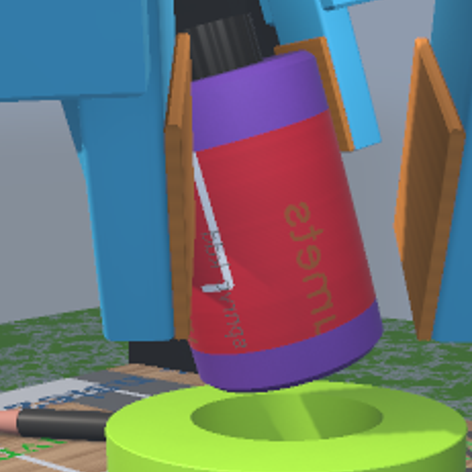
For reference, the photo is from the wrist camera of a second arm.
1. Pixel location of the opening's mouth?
(286, 414)

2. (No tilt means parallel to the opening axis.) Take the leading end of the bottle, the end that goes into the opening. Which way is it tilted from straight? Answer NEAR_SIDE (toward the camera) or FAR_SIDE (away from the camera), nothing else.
FAR_SIDE

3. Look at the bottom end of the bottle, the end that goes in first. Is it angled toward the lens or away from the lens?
away

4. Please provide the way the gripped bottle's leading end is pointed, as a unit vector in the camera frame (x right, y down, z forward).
[0.27, 0.89, 0.38]

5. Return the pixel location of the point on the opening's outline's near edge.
(286, 441)

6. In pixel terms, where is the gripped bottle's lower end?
(292, 355)

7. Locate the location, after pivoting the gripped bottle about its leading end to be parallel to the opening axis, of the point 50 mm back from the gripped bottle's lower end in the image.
(291, 159)

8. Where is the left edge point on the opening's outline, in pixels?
(190, 415)

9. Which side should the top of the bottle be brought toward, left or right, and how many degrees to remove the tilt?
Right, 14°

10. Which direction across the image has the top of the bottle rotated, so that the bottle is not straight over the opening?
Left

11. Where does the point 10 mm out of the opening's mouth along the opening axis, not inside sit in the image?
(286, 377)

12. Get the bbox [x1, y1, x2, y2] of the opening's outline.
[190, 393, 382, 441]

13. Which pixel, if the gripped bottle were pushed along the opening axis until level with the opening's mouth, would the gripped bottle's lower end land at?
(292, 415)

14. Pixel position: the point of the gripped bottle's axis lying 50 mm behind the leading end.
(240, 167)

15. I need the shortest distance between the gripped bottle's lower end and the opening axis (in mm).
2 mm
